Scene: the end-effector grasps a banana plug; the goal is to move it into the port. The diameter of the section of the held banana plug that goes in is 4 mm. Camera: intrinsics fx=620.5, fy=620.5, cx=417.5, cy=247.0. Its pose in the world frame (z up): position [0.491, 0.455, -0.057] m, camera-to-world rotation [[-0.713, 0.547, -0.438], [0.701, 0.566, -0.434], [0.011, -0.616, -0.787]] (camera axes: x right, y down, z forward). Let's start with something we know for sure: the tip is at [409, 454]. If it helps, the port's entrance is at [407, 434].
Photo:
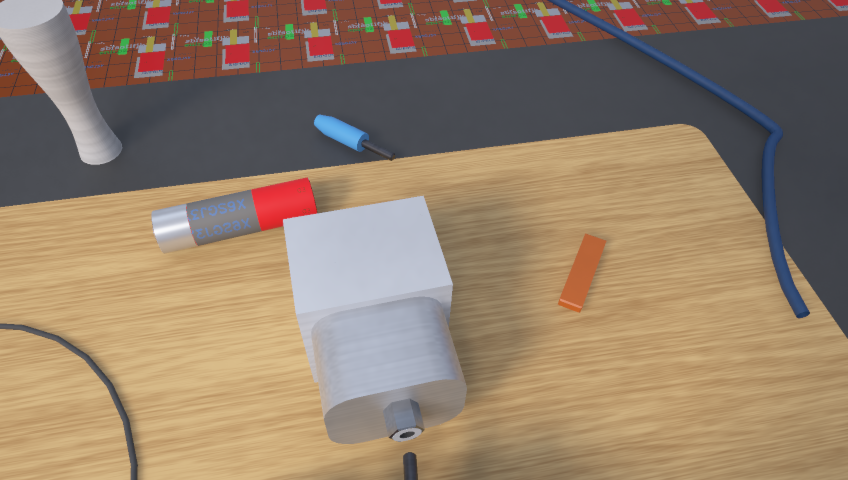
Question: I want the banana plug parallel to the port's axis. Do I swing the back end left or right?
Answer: right

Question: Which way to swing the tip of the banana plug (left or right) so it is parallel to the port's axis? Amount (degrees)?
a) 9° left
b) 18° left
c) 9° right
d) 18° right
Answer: a

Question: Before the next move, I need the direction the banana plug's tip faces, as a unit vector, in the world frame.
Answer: [-0.64, -0.75, -0.18]

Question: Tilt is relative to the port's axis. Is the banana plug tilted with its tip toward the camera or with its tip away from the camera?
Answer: It's tilted 11° with its tip away from the camera.

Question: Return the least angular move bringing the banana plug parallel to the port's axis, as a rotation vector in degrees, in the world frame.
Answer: [-9, 5, 10]

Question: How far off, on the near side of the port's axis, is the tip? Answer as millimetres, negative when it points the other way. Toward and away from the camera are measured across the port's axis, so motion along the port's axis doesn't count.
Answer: -3

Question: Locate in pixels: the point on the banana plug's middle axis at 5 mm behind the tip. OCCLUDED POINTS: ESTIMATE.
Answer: [410, 470]

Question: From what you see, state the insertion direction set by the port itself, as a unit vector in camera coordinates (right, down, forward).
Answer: [-0.23, -0.77, 0.60]

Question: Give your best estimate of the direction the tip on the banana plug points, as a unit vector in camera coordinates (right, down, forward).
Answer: [-0.07, -0.67, 0.74]

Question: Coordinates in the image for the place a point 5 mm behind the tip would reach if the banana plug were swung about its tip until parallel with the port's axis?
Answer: [413, 471]

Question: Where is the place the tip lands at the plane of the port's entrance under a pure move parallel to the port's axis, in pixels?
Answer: [406, 439]

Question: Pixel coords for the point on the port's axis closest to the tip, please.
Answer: [410, 450]
